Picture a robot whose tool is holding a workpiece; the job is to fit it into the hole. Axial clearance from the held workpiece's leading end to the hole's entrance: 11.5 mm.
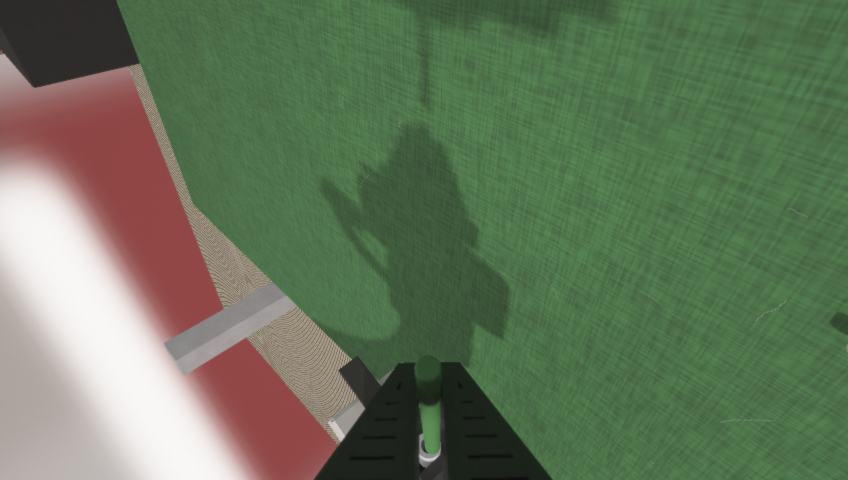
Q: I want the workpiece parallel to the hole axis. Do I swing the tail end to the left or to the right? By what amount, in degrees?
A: Right, 1 deg

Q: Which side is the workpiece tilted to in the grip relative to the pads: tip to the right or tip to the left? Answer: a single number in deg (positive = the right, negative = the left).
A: 1

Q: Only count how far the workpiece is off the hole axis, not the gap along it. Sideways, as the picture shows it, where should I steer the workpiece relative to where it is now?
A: Further left

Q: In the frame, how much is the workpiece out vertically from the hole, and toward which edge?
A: 2.4 mm, toward the bottom edge

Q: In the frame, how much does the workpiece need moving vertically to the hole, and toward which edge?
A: 2.4 mm, toward the top edge

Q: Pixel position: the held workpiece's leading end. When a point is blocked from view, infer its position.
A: [432, 445]

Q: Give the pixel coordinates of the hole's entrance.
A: [428, 444]

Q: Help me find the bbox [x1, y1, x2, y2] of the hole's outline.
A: [420, 436, 436, 453]

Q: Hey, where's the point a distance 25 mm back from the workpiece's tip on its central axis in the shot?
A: [431, 427]

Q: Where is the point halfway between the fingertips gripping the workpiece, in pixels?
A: [429, 390]

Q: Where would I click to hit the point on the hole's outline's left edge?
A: [420, 444]

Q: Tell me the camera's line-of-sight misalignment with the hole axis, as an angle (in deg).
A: 11 deg

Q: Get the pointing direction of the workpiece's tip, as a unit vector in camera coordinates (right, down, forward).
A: [0.03, 0.57, 0.82]

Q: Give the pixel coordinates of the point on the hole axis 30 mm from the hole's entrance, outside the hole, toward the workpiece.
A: [427, 423]

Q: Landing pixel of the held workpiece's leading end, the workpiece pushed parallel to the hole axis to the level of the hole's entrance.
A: [432, 452]
